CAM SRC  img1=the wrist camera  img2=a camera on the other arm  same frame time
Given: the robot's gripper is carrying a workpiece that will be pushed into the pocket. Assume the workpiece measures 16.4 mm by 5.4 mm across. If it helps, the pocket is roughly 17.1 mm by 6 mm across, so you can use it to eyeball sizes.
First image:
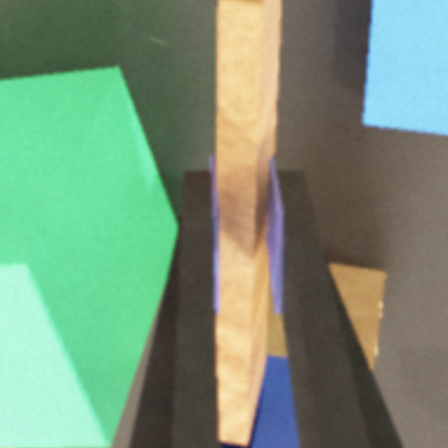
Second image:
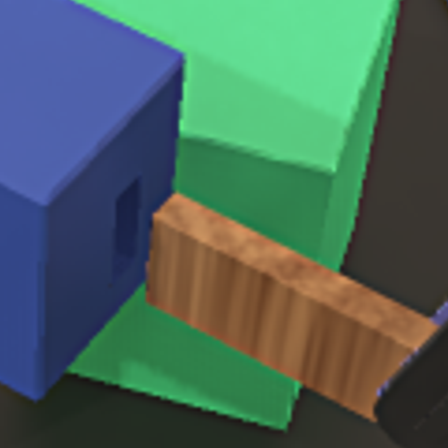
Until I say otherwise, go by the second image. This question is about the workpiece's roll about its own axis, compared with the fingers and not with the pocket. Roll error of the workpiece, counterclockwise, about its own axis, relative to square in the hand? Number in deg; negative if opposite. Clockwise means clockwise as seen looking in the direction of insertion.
-13
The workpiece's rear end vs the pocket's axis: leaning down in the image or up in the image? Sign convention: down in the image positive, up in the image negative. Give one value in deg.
0
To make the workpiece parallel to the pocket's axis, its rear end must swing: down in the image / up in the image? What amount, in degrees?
0°
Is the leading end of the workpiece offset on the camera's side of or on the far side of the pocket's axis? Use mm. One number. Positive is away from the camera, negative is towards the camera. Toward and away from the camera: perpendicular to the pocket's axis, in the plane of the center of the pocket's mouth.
0
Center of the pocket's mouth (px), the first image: (239, 423)
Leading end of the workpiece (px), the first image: (239, 403)
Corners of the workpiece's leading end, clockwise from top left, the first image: (233, 363), (264, 368), (246, 446), (213, 440)
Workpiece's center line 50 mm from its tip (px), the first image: (246, 172)
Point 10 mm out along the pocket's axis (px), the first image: (240, 383)
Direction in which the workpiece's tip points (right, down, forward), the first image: [-0.01, 0.82, 0.57]
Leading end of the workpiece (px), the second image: (158, 247)
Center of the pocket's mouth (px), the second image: (126, 230)
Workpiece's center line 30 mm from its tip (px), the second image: (355, 348)
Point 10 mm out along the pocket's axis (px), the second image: (189, 263)
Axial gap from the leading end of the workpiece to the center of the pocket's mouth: 5 mm
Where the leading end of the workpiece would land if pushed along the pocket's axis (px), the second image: (126, 230)
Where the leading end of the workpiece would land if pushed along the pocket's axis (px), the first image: (239, 423)
